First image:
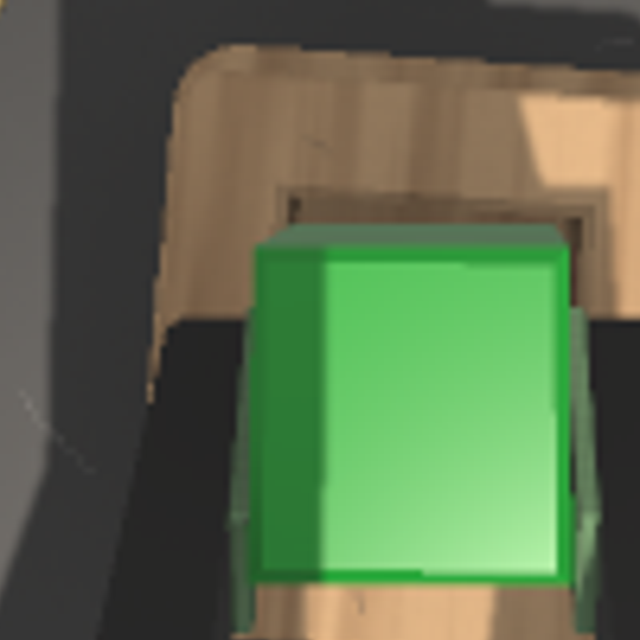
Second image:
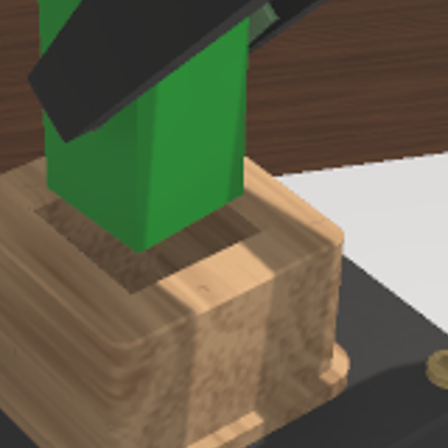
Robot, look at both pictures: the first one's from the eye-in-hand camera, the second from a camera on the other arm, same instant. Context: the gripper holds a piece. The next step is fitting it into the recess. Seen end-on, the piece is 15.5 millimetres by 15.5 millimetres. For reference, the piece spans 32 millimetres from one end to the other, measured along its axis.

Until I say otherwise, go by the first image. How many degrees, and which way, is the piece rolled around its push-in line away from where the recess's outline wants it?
3.8° counterclockwise.
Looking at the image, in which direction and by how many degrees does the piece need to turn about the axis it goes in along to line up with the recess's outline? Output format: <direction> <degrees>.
clockwise 3.8
